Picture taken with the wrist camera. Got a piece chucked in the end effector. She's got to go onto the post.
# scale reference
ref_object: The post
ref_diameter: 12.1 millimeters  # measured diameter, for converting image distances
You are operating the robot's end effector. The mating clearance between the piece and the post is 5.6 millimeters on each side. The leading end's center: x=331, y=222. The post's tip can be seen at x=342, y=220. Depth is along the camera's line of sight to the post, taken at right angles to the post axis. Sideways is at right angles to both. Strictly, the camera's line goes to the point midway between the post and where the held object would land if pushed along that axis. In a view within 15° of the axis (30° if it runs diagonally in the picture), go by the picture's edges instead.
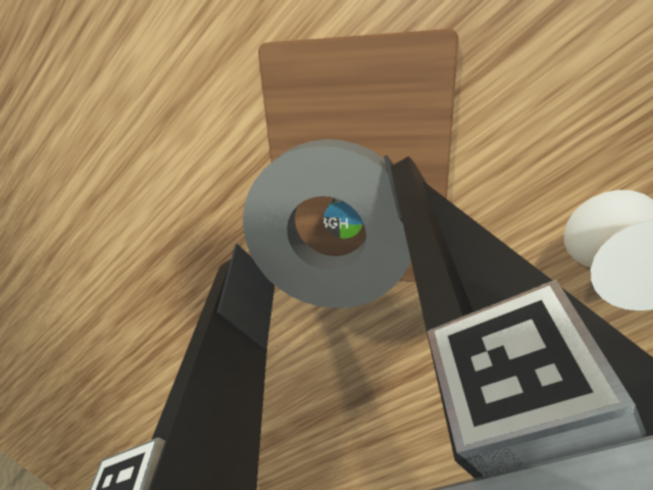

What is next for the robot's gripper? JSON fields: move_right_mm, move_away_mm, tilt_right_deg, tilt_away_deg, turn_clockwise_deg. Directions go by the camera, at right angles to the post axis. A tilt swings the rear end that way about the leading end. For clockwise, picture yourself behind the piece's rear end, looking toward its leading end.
{"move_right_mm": 2.8, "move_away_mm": -2.1, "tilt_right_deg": 0, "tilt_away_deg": 0, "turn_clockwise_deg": 0}
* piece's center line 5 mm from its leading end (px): x=328, y=228
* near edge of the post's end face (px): x=350, y=203
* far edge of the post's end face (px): x=335, y=236
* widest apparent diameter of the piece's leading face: 165 px
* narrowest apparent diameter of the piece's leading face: 149 px
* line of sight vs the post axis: 24.2°
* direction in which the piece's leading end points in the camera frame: [0.20, -0.44, 0.88]
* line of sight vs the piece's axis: 25.3°
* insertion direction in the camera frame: [0.20, -0.43, 0.88]
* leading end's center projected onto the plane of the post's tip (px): x=331, y=222
